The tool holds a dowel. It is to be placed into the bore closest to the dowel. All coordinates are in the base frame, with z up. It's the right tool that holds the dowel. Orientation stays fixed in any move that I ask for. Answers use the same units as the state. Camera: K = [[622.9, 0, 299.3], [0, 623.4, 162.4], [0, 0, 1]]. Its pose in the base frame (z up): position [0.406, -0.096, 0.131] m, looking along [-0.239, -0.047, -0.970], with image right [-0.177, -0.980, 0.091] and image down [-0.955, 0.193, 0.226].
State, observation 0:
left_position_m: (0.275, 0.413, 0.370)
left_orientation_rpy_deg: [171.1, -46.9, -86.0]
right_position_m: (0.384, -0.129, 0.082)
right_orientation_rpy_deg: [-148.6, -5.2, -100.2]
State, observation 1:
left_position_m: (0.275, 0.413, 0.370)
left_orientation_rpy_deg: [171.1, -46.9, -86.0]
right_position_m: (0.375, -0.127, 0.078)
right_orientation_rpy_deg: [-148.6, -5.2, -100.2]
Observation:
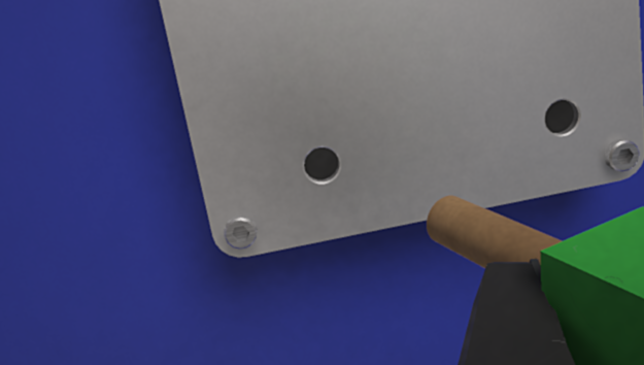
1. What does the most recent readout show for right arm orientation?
[-148.6, -5.2, -100.2]
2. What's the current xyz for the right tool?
(0.375, -0.127, 0.078)
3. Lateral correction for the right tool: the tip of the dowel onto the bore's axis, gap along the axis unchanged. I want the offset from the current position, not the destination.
(-0.002, 0.010, 0.000)
